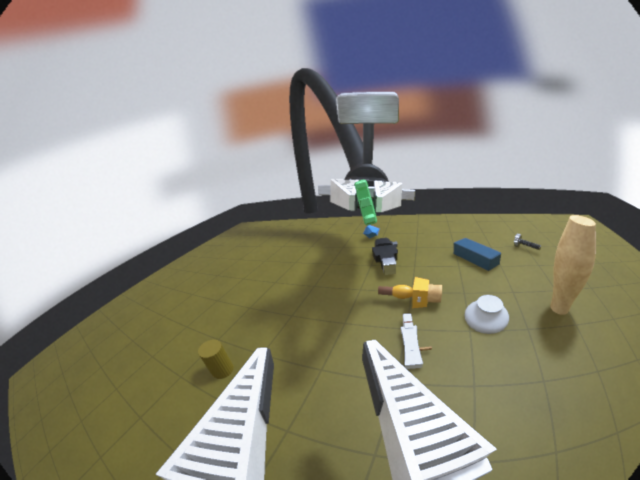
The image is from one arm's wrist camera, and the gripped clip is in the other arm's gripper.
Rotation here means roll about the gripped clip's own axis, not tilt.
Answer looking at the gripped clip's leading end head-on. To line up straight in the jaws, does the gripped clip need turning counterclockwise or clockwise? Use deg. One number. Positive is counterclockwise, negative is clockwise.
-18
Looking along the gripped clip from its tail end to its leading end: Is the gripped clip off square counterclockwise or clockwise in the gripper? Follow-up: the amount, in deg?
clockwise, 18°
